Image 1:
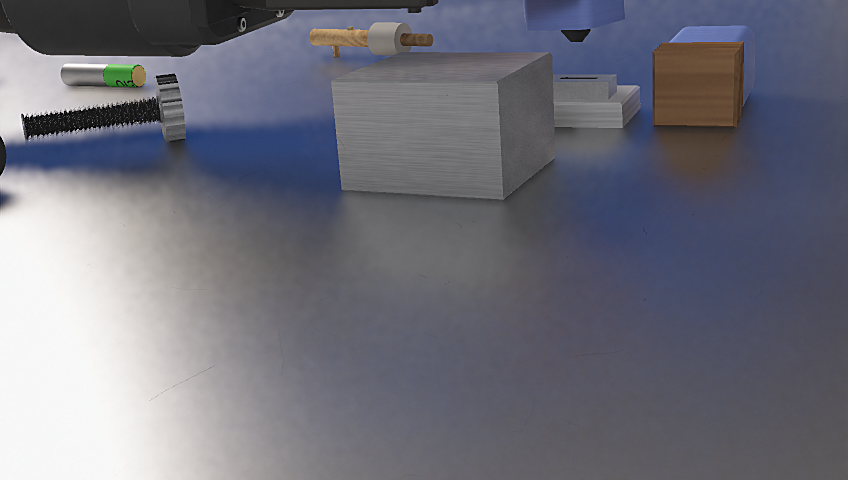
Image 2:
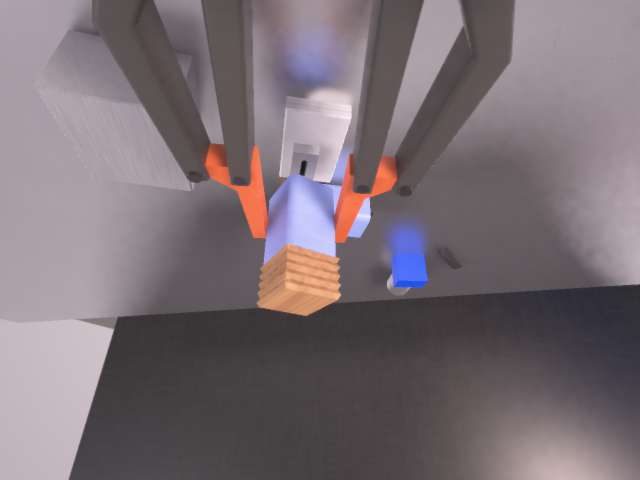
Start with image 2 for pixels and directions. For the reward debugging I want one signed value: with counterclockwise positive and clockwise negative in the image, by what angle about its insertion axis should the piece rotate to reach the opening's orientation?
22°
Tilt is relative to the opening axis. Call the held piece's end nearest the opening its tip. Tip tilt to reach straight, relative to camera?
3° toward the camera.
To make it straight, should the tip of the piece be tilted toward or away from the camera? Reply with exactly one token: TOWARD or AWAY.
TOWARD
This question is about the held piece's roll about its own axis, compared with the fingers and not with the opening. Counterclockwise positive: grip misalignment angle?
-27°
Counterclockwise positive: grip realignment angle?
+27°
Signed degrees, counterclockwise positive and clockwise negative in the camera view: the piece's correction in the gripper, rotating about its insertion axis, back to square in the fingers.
27°
